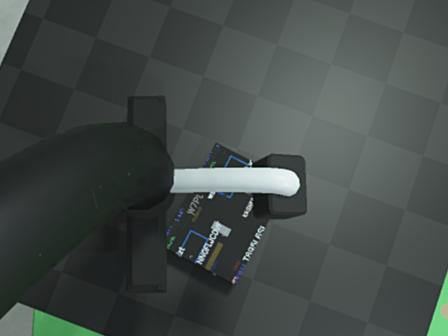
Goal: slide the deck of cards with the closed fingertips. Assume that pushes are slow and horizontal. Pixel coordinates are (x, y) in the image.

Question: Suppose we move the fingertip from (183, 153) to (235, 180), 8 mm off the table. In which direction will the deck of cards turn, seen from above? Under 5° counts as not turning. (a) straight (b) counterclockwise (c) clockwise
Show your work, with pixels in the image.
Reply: In the image, it goes mostly right.
The center of mass is at (224, 214).
The push's line passes above the center of mass.
Pushing right, above the center of mass, turns it clockwise.
Answer: c
